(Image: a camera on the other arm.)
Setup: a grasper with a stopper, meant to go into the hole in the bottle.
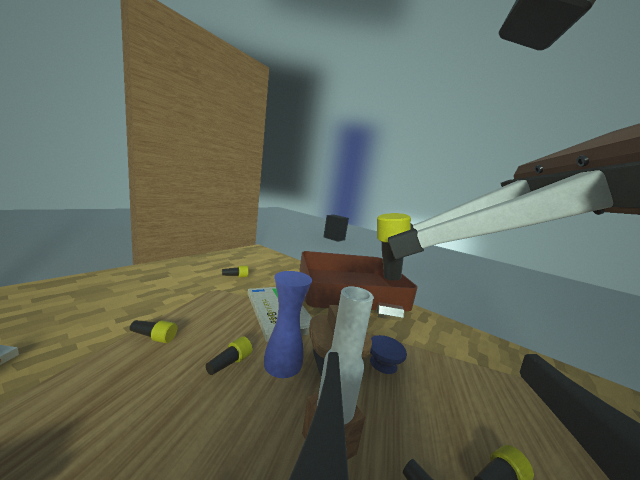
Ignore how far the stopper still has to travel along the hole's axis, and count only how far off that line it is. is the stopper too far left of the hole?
no
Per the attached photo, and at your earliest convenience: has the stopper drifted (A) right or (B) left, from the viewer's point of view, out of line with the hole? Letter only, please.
A
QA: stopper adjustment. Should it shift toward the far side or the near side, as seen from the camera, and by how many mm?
Near side, 22.9 mm
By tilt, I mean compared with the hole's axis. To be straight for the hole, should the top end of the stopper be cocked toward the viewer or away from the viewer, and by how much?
Away from the viewer, 6°
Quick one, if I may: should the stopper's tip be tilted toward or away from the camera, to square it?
Toward
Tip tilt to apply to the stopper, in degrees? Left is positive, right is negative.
+10°
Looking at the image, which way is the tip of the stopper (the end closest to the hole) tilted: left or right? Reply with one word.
right
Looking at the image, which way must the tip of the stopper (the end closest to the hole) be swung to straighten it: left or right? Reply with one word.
left
